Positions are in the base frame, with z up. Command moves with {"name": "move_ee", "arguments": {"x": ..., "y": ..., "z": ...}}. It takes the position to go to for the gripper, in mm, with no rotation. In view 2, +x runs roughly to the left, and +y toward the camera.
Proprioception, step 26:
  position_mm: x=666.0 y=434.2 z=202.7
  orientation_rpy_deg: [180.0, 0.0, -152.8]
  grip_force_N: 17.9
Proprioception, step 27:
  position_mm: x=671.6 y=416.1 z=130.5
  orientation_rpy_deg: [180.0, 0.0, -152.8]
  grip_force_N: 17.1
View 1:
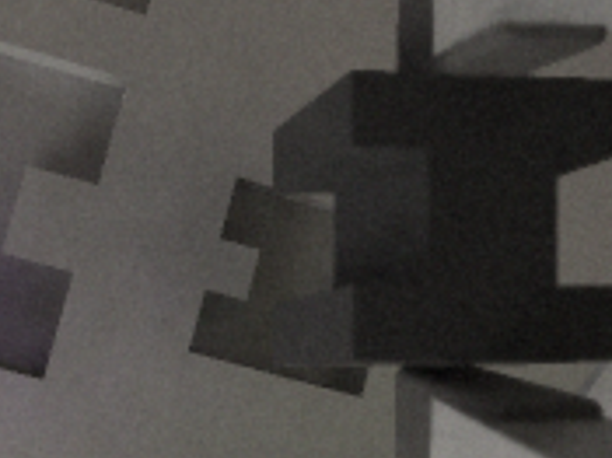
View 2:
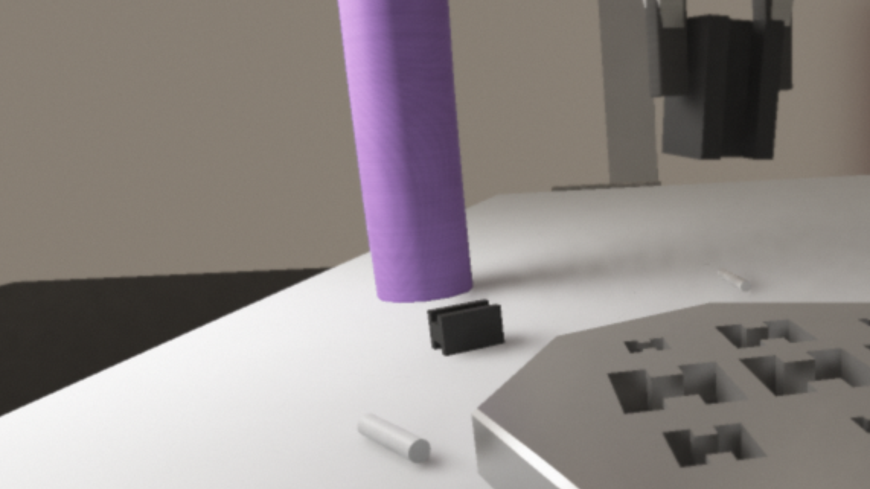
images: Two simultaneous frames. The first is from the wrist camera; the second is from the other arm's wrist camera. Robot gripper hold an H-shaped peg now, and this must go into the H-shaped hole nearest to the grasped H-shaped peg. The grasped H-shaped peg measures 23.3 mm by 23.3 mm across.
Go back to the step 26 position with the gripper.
{"name": "move_ee", "arguments": {"x": 666.0, "y": 434.2, "z": 202.7}}
